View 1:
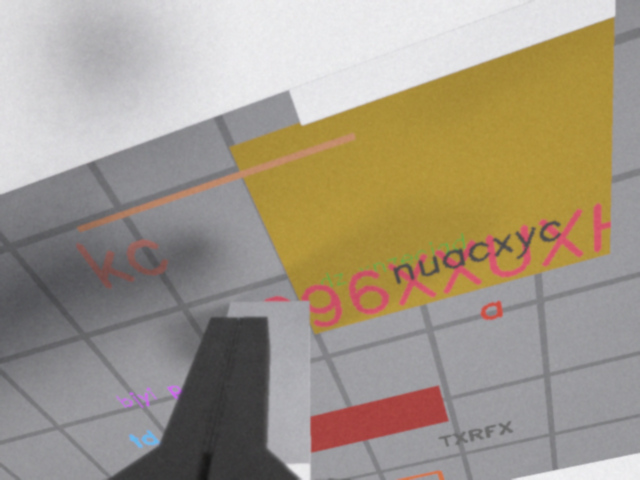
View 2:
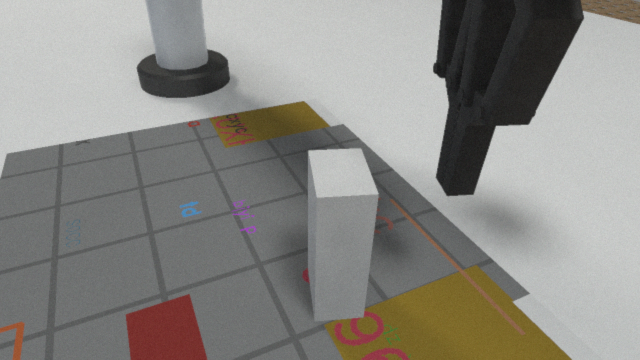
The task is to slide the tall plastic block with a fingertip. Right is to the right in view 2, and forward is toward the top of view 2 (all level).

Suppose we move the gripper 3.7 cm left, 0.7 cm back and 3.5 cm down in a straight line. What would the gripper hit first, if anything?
The tall plastic block
